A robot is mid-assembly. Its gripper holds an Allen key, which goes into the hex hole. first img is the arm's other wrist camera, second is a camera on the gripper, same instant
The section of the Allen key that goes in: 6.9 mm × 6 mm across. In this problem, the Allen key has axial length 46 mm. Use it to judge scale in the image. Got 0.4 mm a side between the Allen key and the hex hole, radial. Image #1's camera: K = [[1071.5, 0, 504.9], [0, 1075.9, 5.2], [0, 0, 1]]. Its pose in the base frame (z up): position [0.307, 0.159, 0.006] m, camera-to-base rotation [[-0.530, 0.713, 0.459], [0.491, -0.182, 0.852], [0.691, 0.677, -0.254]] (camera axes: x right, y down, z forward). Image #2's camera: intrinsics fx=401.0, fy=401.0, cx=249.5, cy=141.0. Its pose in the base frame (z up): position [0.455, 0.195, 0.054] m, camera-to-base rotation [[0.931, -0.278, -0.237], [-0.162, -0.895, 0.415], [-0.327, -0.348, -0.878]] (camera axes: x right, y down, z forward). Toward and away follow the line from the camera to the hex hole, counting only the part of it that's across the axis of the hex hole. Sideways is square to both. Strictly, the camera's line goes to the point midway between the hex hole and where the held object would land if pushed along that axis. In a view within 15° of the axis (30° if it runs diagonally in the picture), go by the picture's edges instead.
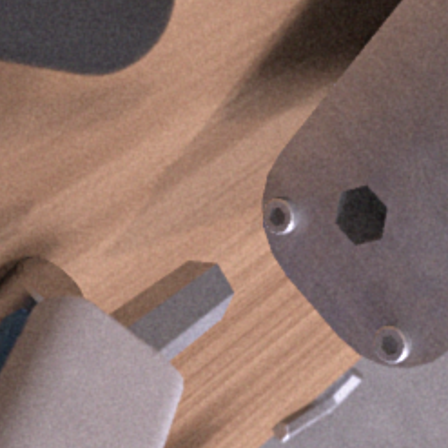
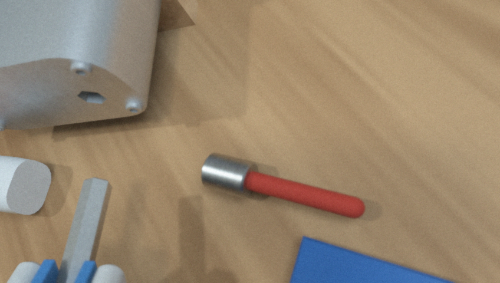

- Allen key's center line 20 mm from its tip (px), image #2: [77, 265]
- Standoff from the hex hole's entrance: 23.2 mm
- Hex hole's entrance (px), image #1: [360, 215]
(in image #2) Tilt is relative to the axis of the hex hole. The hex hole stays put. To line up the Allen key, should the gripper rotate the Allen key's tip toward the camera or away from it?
Rotate the tip 8° toward the camera.
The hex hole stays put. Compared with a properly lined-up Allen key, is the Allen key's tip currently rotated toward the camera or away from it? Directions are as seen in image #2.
The tip is rotated 8° away from the camera.
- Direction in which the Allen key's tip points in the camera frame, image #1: [0.29, -0.16, 0.94]
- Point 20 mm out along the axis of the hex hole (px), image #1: [265, 256]
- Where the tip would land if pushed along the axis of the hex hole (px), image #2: [113, 97]
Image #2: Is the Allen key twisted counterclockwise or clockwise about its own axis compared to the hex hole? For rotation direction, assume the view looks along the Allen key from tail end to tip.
Clockwise
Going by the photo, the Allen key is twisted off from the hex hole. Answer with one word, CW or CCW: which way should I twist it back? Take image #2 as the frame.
CCW
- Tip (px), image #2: [98, 182]
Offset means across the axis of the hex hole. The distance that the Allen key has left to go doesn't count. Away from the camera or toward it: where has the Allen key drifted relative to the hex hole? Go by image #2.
Toward it
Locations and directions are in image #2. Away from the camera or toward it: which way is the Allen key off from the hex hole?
toward
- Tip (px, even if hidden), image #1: [207, 287]
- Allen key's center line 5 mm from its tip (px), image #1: [179, 308]
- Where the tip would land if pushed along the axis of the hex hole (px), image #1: [325, 235]
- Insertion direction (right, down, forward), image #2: [0.03, -0.93, 0.36]
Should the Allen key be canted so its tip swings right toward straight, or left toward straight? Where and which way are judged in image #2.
Left
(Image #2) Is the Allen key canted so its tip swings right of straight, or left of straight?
Right
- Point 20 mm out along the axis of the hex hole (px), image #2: [78, 169]
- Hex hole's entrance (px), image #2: [92, 97]
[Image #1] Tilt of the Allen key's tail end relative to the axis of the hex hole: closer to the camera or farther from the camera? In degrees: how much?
Closer, 1°
